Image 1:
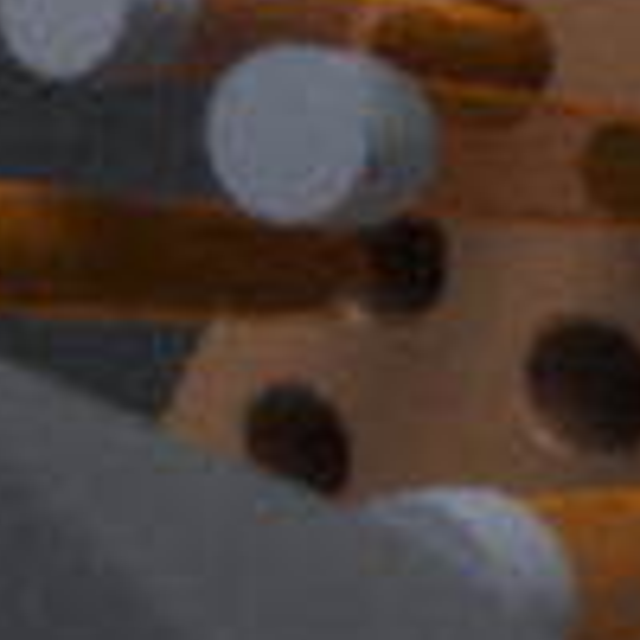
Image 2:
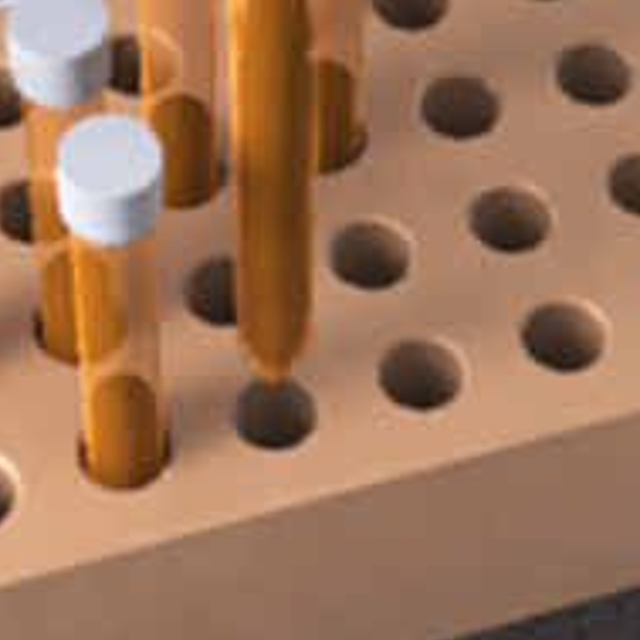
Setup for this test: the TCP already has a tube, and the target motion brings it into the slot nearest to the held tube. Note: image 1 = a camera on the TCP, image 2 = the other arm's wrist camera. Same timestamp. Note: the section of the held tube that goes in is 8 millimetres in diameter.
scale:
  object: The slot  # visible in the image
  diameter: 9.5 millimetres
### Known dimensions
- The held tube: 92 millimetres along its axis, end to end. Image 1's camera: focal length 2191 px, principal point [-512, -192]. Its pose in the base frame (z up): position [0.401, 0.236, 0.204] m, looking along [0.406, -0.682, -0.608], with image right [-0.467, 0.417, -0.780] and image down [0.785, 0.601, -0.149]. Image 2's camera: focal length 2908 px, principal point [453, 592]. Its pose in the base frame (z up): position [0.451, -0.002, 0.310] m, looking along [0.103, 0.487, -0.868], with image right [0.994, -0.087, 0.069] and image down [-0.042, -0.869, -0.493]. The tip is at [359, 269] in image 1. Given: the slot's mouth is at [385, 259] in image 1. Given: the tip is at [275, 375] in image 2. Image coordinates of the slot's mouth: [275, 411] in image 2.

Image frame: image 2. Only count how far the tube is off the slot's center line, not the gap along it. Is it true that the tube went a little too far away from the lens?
Yes
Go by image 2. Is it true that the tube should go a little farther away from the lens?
No
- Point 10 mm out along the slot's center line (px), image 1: [314, 256]
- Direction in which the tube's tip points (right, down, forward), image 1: [0.77, 0.16, 0.62]
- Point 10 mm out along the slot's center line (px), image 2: [276, 359]
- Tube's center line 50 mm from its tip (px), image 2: [274, 72]
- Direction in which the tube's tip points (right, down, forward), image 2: [-0.05, 0.50, 0.87]
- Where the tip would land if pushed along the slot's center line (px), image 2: [274, 402]
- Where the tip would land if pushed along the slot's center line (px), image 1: [396, 270]
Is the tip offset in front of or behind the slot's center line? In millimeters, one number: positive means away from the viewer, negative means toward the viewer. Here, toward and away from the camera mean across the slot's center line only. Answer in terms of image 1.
-1
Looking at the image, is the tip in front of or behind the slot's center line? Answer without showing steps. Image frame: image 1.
In front
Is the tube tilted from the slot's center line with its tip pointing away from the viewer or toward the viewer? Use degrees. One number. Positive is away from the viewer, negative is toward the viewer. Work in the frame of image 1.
1
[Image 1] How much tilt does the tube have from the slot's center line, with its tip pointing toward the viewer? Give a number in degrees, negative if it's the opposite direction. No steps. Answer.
-1
